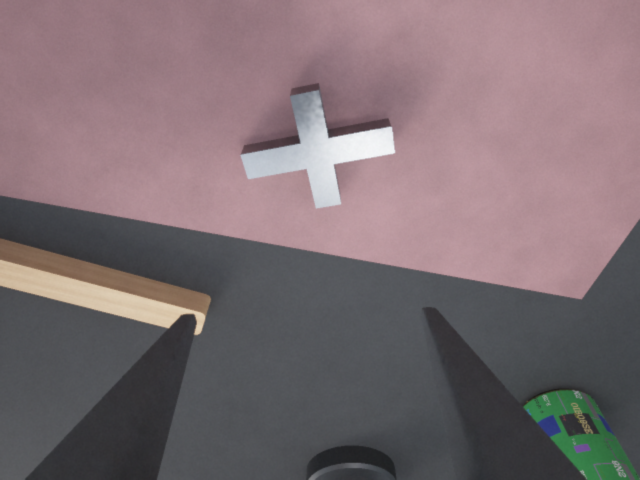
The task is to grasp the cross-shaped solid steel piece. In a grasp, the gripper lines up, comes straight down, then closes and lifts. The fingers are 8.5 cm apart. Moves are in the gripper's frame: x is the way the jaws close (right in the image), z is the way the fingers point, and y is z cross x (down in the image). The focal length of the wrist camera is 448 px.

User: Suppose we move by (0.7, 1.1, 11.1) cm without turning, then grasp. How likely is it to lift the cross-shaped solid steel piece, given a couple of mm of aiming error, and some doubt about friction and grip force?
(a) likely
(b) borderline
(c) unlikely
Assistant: b

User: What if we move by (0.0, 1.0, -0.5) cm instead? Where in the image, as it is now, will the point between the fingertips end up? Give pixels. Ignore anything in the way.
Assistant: (309, 342)

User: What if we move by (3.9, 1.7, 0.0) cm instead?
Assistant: (407, 344)
